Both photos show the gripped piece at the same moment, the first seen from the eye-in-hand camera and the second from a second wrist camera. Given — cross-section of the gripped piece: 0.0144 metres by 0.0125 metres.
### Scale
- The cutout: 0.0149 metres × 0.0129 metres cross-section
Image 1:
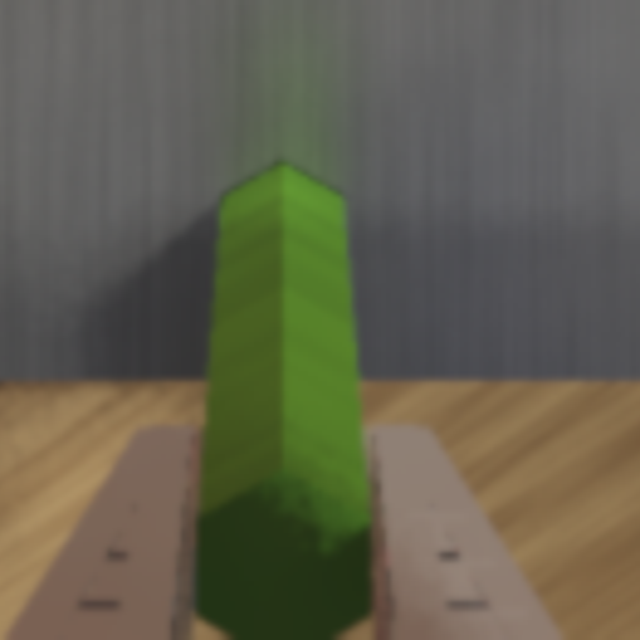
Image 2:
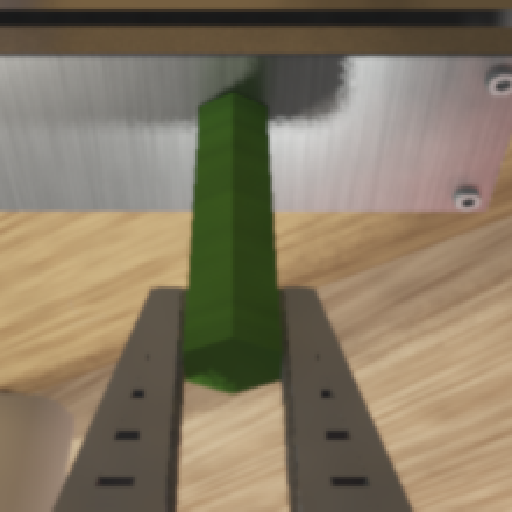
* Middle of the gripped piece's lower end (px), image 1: (282, 232)
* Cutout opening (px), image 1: (282, 231)
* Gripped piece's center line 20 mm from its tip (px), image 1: (282, 362)
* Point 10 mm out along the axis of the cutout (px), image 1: (282, 291)
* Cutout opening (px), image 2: (233, 120)
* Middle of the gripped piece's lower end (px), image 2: (233, 121)
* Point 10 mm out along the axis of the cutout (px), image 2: (233, 164)
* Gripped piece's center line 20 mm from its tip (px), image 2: (233, 215)
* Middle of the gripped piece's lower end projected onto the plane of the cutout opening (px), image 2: (233, 120)
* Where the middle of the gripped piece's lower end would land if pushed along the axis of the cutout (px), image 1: (282, 231)
